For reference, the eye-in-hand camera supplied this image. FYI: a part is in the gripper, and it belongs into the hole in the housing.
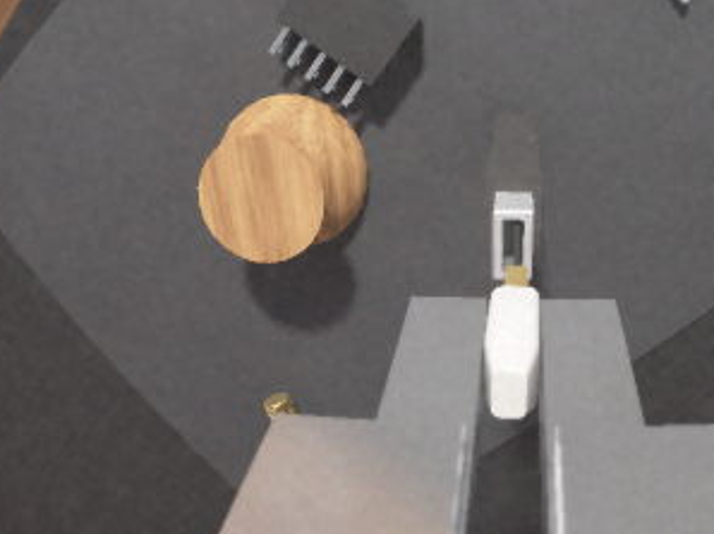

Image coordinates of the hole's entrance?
(512, 246)

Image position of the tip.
(516, 292)

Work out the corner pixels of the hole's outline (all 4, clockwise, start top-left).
(501, 219), (524, 219), (523, 273), (501, 272)

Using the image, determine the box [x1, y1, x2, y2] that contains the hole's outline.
[501, 219, 524, 273]

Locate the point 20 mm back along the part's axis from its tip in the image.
(513, 340)

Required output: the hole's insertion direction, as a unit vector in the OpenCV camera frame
[0.07, -0.30, 0.95]

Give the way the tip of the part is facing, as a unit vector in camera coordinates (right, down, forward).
[0.10, -0.31, 0.95]

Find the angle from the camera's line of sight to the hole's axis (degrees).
21

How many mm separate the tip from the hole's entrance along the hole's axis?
14.1 mm

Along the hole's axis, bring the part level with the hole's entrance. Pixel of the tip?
(516, 266)

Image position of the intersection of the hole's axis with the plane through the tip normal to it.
(512, 271)

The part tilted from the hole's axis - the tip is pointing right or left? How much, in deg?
1° right

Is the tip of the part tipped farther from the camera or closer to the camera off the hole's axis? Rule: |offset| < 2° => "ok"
ok

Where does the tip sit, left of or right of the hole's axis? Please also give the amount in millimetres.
1.0 mm right

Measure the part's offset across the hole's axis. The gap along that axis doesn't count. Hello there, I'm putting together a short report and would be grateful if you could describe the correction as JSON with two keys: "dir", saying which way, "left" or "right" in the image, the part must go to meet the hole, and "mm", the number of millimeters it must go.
{"dir": "left", "mm": 1.0}

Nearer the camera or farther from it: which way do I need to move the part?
Nearer the camera.

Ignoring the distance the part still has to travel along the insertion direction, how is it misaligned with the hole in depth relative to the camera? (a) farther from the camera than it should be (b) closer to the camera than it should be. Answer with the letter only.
a

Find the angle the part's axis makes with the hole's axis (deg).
2
